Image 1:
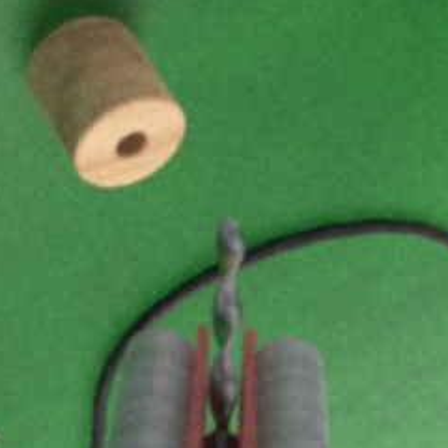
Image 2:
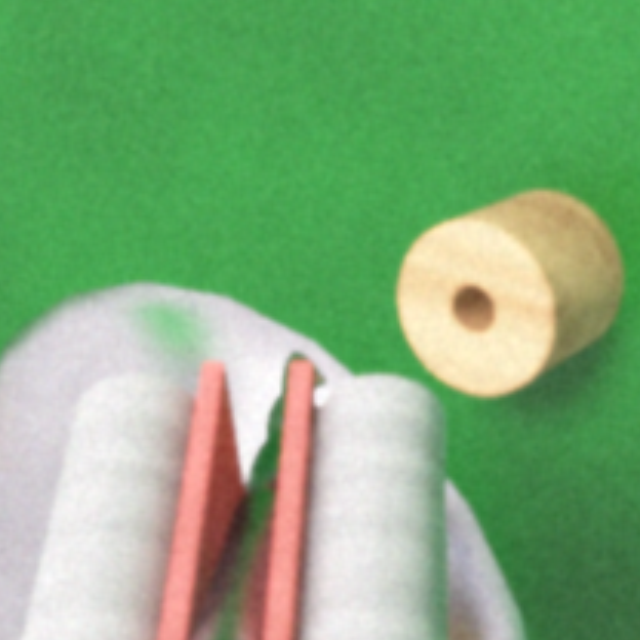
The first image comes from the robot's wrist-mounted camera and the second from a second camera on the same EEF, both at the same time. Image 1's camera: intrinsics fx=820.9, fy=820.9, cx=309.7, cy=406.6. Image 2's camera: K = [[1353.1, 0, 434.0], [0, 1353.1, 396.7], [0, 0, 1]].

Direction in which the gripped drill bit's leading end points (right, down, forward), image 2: [0.00, -0.34, 0.94]
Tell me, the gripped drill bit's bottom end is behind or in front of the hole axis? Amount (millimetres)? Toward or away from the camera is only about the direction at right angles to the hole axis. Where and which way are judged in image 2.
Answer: Behind, 5.9 mm
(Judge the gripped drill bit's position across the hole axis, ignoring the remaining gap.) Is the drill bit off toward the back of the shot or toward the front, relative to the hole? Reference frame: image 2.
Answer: Toward the back
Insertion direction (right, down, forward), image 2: [0.53, -0.30, 0.79]
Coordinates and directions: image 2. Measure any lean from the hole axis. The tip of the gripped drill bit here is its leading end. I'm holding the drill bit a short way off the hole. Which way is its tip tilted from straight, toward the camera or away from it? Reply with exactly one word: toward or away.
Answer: away
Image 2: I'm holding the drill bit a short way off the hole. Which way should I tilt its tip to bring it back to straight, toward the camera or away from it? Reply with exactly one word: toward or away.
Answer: toward
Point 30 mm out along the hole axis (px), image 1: (233, 308)
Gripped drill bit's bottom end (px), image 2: (306, 370)
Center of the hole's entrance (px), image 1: (132, 145)
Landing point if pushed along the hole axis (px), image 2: (420, 315)
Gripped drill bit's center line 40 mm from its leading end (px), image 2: (249, 576)
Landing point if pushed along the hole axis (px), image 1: (168, 124)
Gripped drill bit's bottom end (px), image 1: (232, 223)
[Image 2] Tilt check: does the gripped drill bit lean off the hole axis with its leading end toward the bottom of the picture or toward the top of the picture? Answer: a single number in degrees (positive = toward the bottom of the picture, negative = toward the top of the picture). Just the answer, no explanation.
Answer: -15
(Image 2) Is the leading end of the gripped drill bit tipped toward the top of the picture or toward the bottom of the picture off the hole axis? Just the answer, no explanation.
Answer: Up
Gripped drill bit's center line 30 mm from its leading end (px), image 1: (221, 427)
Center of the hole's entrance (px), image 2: (471, 310)
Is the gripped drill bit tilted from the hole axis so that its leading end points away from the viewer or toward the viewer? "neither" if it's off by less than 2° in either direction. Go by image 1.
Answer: Away
